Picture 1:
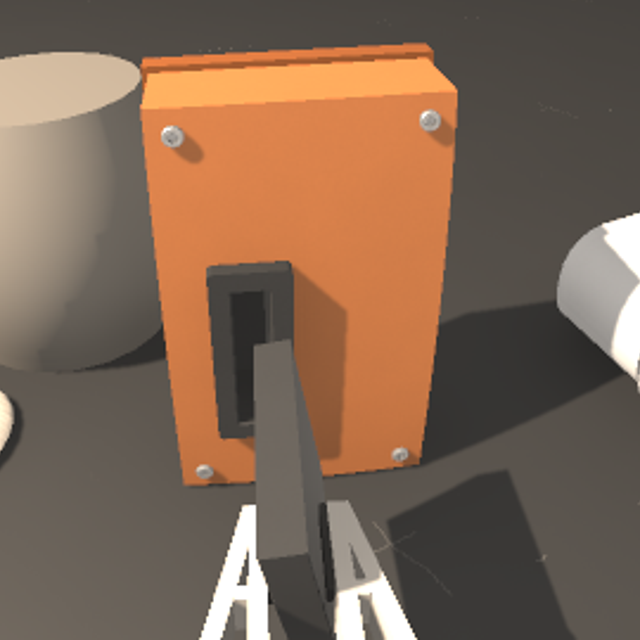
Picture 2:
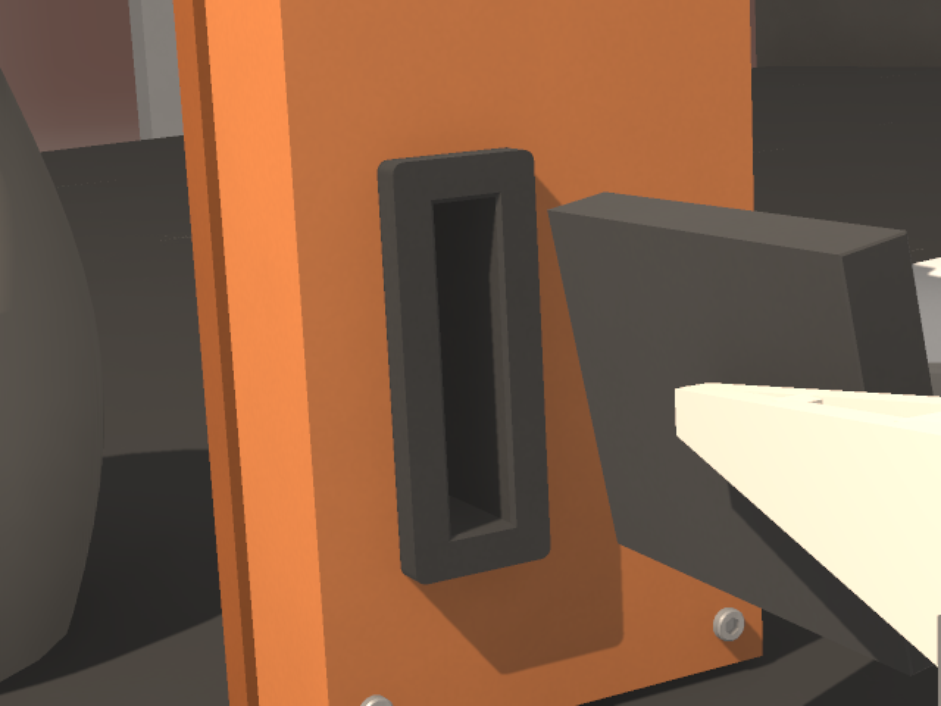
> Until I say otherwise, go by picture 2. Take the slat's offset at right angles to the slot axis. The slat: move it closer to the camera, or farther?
Closer

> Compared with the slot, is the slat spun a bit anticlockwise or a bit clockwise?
anticlockwise

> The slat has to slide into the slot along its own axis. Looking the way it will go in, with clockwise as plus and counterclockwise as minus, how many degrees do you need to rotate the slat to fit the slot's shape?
+10°

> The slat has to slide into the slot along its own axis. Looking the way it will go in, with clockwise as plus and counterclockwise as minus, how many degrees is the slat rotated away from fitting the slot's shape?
-10°

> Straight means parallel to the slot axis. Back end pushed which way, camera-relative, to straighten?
Away from the camera.

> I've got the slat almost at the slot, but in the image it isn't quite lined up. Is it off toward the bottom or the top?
top

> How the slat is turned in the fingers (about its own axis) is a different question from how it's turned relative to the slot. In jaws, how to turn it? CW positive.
+10°

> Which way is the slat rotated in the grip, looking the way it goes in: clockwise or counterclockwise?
counterclockwise

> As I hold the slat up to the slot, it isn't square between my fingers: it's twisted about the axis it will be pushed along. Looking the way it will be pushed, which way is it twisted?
Counterclockwise
